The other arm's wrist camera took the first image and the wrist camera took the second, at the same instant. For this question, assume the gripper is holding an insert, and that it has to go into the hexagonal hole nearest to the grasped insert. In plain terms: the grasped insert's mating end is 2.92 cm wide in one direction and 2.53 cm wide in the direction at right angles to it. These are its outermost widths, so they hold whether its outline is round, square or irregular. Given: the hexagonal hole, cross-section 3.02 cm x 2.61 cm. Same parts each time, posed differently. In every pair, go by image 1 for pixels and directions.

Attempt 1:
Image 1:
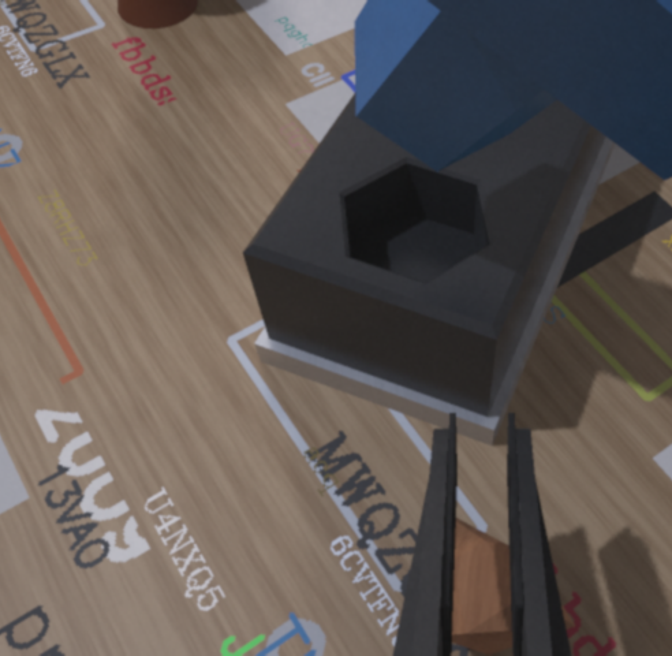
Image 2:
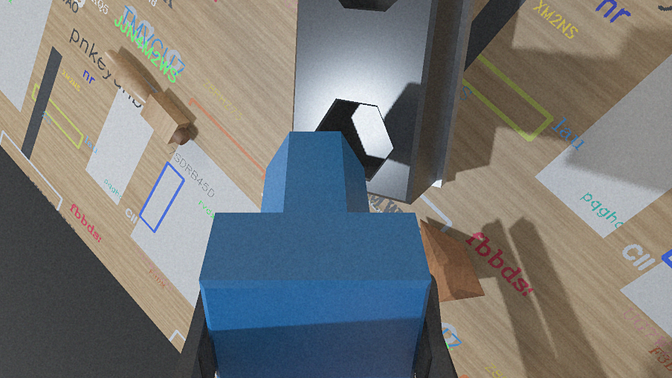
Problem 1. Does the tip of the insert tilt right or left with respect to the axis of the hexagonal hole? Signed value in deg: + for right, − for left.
-20
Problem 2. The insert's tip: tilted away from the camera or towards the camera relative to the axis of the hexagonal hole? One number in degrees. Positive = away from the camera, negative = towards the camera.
+27
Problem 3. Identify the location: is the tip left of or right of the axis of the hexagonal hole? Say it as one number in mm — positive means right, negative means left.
+3.1
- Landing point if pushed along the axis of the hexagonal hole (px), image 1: (432, 221)

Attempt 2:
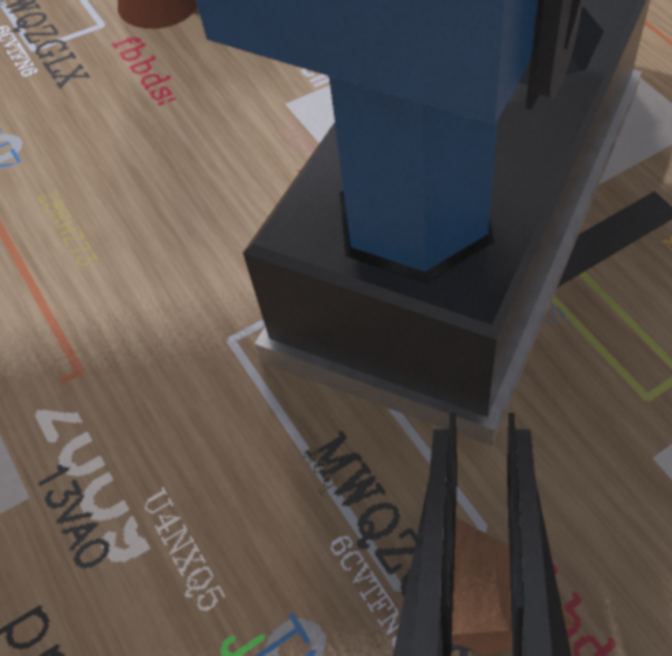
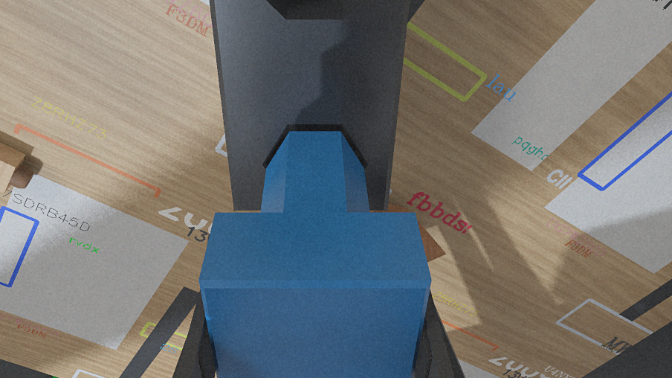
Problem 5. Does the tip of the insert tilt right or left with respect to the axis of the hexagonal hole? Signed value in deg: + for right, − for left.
0
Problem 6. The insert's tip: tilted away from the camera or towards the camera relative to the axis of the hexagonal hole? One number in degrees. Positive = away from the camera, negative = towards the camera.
0
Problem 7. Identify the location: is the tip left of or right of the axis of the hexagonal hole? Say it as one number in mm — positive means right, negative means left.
0.0
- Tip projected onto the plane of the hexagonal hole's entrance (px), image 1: (415, 216)

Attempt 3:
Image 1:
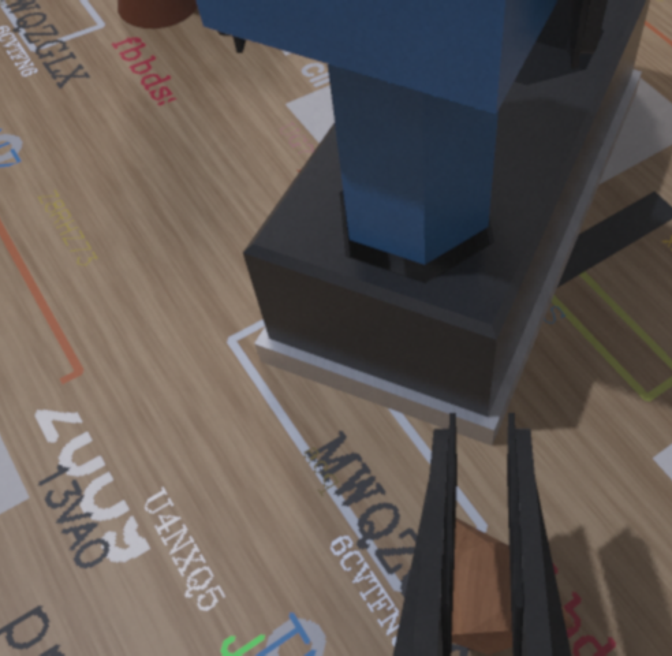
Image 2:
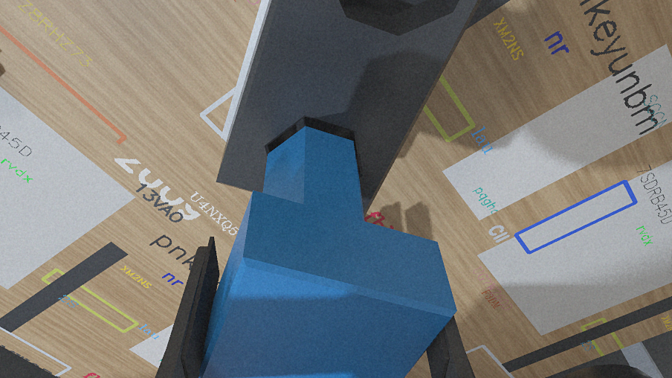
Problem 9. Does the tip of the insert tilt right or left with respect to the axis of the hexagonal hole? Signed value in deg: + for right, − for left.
0
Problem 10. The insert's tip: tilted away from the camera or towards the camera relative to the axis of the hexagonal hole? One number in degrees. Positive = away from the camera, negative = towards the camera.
0
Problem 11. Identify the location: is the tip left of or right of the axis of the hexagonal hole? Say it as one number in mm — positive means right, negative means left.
-0.1
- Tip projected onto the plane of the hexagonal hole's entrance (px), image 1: (415, 216)
